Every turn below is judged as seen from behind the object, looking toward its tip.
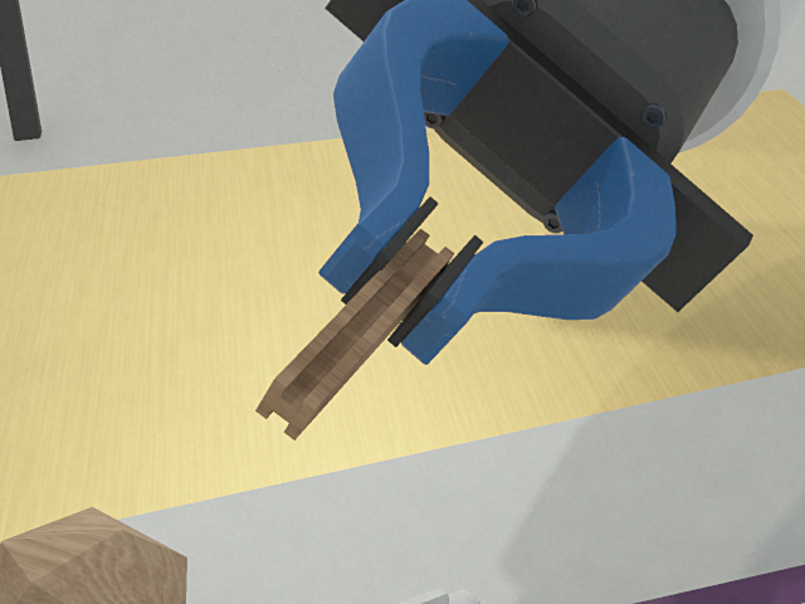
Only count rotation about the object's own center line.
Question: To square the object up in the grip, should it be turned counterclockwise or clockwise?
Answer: counterclockwise
